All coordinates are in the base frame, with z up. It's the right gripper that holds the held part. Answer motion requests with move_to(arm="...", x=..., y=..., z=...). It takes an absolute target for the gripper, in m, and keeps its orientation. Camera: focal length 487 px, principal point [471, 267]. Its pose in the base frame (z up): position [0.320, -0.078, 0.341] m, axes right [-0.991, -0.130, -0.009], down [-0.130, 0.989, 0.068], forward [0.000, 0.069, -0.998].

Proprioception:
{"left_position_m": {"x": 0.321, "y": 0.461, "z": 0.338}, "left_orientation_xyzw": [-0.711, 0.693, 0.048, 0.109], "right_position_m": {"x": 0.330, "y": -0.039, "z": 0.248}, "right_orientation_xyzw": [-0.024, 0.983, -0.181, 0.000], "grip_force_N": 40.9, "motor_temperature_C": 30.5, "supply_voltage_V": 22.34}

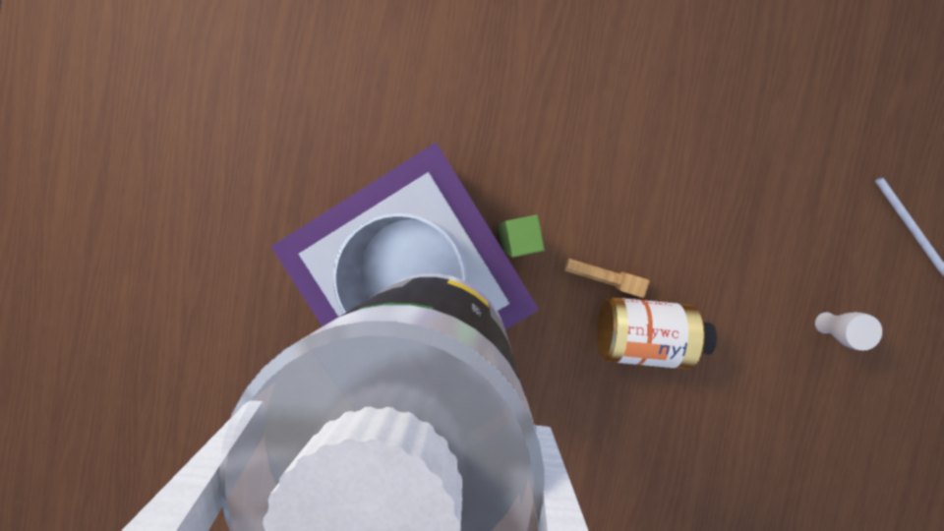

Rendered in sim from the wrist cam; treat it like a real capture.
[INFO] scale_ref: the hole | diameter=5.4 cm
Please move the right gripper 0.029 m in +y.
move_to(arm="right", x=0.330, y=-0.010, z=0.248)
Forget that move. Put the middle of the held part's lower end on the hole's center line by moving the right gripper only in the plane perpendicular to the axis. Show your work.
Now at {"x": 0.330, "y": -0.039, "z": 0.248}
Move by {"x": 0.020, "y": -0.018, "z": 0.000}
x: 0.330 + 0.020 = 0.350
y: -0.039 - 0.018 = -0.057
z: 0.248 + 0.000 = 0.248
So: move_to(arm="right", x=0.350, y=-0.057, z=0.248)
